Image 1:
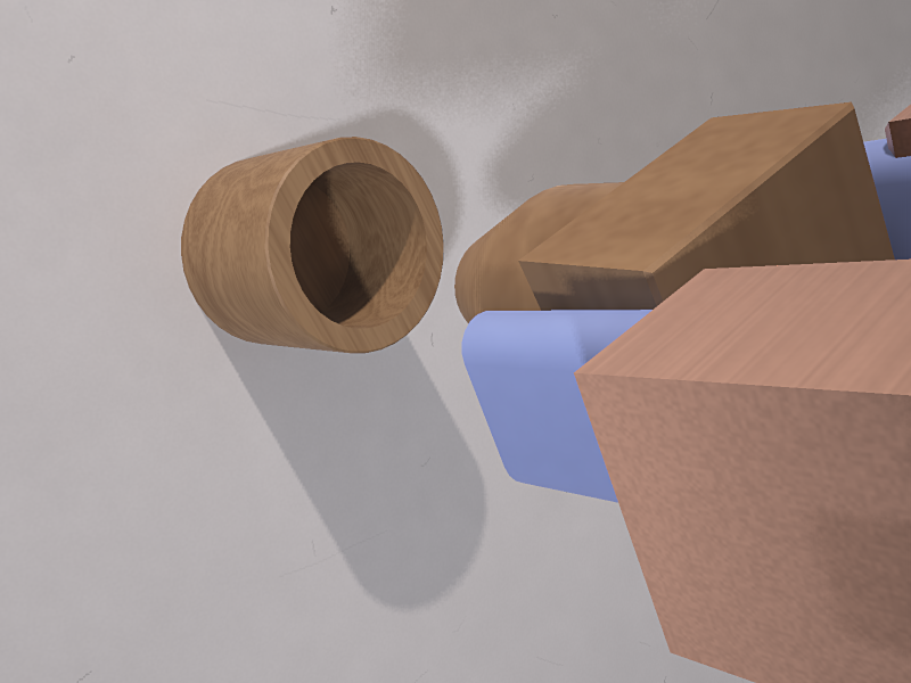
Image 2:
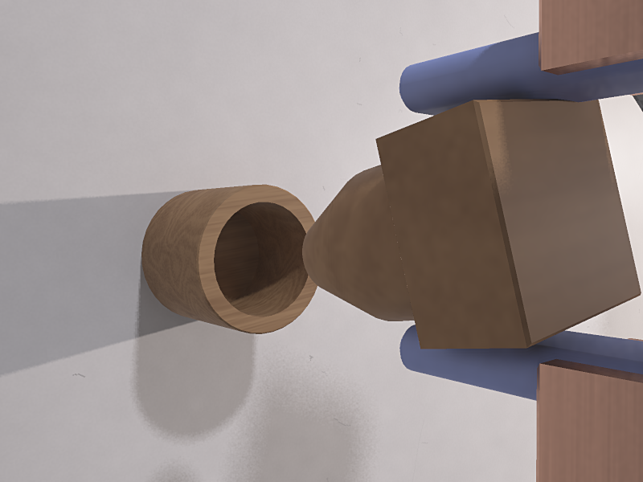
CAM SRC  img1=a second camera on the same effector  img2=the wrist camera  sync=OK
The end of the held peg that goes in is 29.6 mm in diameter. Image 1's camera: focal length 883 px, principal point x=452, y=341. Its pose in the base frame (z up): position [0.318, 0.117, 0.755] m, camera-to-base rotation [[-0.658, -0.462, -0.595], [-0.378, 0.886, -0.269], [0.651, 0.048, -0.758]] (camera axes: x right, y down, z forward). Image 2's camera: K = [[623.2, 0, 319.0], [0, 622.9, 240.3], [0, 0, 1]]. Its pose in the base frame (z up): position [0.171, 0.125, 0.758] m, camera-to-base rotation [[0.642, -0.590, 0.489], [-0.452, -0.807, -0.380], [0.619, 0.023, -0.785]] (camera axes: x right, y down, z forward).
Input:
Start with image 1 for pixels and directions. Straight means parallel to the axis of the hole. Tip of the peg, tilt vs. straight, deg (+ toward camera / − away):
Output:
-8.7°
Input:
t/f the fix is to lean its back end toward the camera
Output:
false
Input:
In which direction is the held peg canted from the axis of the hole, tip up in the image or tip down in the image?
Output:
up
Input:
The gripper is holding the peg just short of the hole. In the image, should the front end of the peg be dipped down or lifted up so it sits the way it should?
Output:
down
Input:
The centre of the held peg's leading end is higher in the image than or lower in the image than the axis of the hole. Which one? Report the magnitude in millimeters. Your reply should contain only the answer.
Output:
lower, 7 mm
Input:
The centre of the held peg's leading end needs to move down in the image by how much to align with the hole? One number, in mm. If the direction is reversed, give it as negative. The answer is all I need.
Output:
-7
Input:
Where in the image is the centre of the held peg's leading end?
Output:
x=497, y=284
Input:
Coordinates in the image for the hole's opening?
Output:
x=362, y=246
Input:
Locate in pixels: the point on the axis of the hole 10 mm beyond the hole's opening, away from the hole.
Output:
x=395, y=244
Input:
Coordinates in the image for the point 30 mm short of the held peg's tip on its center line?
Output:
x=633, y=301
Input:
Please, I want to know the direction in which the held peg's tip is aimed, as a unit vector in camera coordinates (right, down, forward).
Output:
[-0.53, -0.13, 0.84]
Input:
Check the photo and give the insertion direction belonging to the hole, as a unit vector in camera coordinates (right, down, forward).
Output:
[-0.65, -0.05, 0.76]
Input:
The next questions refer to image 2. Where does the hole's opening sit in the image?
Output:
x=265, y=259
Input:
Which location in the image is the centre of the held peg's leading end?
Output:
x=331, y=255
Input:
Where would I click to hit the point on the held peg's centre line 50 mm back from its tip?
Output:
x=538, y=213
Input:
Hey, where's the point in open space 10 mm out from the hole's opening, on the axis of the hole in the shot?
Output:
x=286, y=261
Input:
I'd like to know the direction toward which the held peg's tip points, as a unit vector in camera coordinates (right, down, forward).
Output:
[-0.61, 0.14, 0.78]
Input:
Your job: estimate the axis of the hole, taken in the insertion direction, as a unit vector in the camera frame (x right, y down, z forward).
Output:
[-0.62, -0.02, 0.79]
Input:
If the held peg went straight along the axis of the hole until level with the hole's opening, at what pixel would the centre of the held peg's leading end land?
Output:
x=243, y=249
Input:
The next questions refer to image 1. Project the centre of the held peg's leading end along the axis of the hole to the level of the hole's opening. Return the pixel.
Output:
x=363, y=284
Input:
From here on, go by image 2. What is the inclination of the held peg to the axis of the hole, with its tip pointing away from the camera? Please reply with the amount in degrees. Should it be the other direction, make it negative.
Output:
1.1
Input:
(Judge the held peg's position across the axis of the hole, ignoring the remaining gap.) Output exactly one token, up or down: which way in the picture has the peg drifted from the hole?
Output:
up
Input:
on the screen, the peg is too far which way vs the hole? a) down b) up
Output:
b
